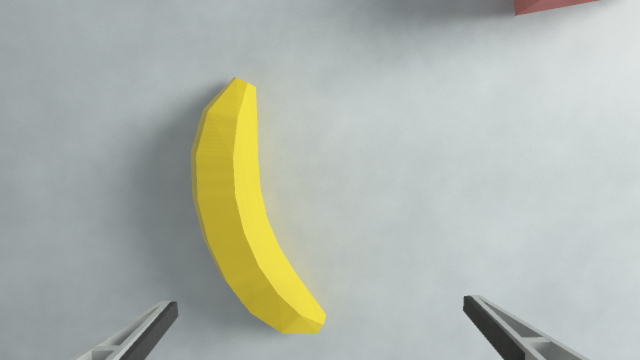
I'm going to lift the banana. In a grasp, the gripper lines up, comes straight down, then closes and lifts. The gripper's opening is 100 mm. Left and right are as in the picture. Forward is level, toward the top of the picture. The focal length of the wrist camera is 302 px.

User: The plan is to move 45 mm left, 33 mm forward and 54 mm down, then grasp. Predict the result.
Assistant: It's held firmly, and lifts cleanly.
